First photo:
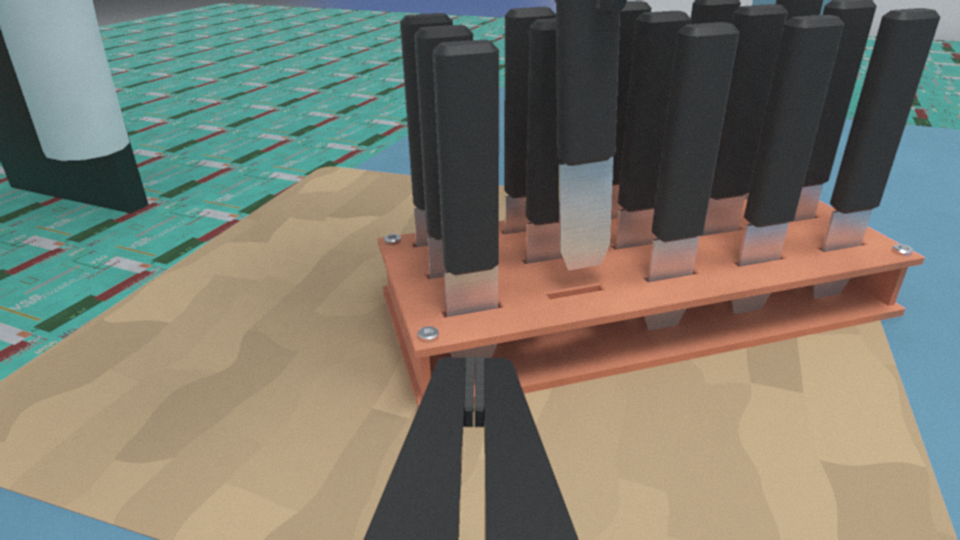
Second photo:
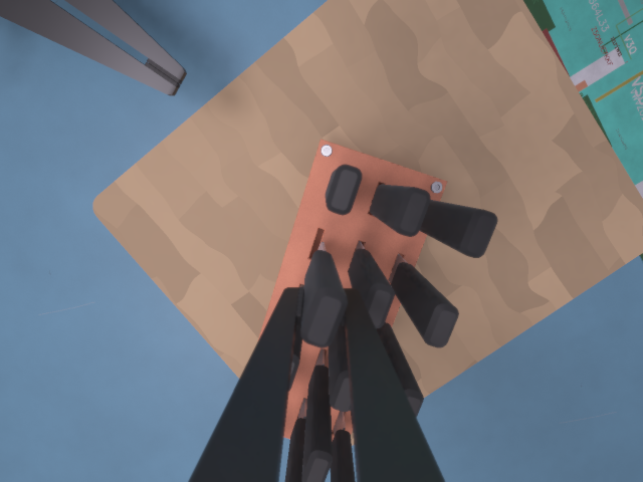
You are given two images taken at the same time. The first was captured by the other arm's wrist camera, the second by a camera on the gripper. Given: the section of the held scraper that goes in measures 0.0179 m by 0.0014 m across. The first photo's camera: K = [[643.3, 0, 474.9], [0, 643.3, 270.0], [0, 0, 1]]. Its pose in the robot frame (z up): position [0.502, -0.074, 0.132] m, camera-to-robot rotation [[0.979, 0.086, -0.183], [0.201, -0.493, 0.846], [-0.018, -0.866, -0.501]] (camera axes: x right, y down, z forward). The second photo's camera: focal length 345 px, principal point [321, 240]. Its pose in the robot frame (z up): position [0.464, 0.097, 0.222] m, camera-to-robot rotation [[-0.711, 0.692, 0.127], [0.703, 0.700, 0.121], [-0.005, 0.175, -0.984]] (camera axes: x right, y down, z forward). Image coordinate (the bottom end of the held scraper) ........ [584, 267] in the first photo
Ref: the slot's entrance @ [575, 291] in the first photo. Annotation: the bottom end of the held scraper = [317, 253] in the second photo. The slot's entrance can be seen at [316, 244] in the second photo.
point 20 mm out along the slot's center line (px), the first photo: [578, 241]
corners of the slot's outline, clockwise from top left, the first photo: [546, 292], [599, 283], [603, 289], [550, 298]
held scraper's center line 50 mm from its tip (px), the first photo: [586, 128]
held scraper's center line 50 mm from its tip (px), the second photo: [319, 272]
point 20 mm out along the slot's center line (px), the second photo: [315, 251]
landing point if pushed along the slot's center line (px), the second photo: [317, 251]
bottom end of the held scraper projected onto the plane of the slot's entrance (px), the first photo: [583, 286]

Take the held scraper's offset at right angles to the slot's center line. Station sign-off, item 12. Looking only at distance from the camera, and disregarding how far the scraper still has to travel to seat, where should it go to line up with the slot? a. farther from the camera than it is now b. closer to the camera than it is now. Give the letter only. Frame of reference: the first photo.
b

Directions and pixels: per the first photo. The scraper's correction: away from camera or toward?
Toward the camera.

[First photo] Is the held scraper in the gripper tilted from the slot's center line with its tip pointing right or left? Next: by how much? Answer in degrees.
right, 3 deg

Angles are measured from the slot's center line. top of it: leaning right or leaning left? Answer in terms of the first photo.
left

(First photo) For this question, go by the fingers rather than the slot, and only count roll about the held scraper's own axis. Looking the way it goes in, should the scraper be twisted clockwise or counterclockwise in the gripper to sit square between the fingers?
It should be twisted counterclockwise in the gripper.

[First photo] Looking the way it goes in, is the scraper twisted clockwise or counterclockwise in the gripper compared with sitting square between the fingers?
It's twisted clockwise in the gripper.

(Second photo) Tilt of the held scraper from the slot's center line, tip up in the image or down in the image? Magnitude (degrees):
down, 2 deg

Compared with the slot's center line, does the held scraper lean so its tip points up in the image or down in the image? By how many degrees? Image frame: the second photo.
down, 2 deg

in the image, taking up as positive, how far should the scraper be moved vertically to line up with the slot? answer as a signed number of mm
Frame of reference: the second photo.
+4 mm

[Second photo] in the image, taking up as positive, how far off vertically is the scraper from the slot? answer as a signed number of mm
-4 mm
